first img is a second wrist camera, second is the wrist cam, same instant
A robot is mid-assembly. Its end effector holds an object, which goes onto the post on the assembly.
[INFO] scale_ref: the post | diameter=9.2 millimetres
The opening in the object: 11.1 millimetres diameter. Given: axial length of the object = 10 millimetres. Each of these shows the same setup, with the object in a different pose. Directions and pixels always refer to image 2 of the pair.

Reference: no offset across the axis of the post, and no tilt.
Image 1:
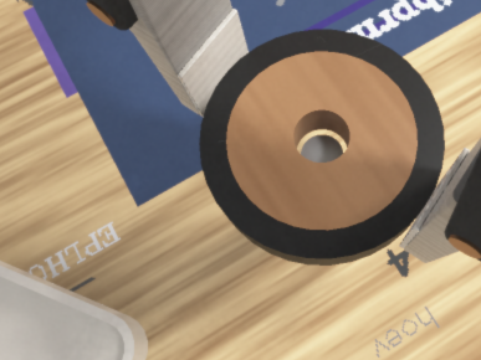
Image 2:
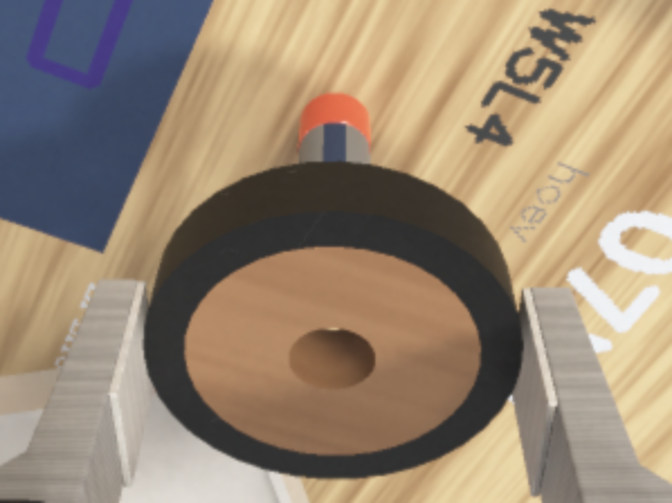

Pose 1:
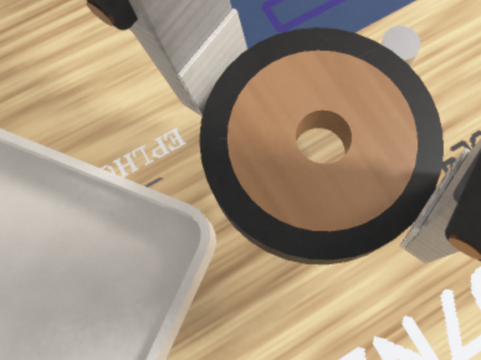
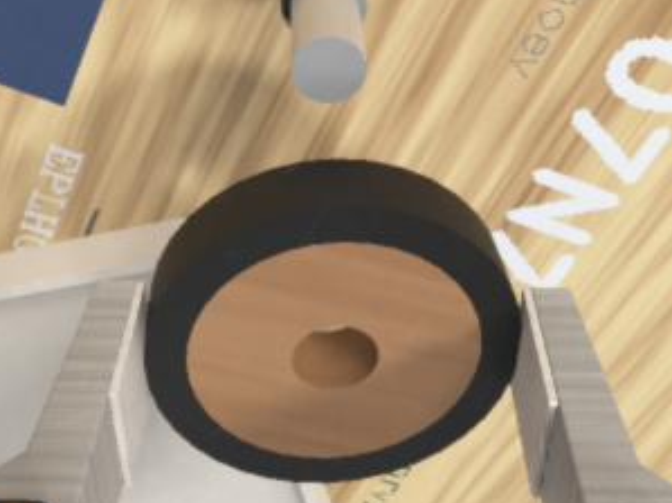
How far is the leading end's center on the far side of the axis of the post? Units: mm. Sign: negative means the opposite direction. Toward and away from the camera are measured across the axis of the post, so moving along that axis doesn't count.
+34.7
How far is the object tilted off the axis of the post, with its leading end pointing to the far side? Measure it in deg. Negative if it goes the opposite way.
+1
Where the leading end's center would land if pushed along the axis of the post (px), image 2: [327, 287]
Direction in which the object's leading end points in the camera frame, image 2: [-0.07, -0.50, 0.86]
